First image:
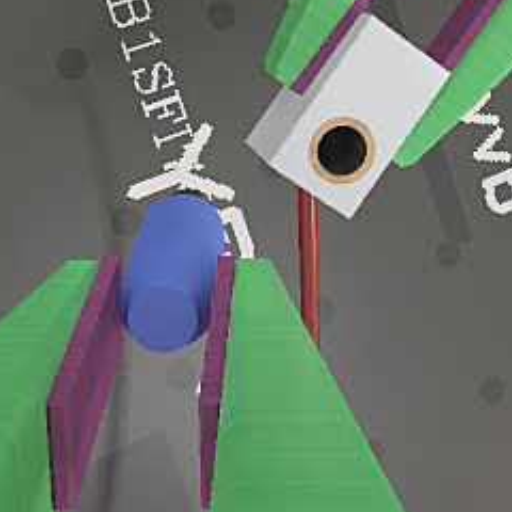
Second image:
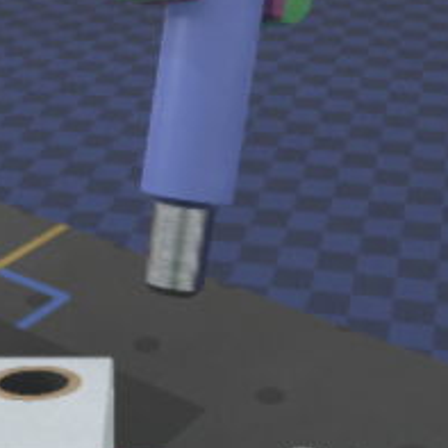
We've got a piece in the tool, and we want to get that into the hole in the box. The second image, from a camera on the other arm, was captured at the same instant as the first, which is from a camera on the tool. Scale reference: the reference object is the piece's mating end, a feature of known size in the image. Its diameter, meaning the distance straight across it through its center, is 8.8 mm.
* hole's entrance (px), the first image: (342, 150)
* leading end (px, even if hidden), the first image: (188, 211)
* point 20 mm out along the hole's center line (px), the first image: (374, 174)
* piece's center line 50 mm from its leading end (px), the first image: (163, 314)
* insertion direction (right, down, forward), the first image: [-0.22, -0.15, 0.96]
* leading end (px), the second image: (171, 293)
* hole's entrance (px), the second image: (33, 382)
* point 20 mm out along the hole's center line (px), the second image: (28, 227)
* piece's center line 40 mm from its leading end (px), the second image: (214, 9)
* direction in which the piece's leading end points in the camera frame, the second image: [-0.14, 0.98, 0.16]
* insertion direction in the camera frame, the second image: [0.00, 0.96, 0.28]
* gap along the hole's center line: 0.5 cm
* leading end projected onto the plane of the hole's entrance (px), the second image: (171, 325)
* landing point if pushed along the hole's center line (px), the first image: (185, 205)
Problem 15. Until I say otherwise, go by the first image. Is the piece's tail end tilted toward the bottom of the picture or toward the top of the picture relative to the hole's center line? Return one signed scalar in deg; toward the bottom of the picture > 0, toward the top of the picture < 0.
1
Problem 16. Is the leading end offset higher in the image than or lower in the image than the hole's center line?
lower
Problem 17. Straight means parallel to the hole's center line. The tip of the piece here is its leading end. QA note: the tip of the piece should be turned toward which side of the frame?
Left
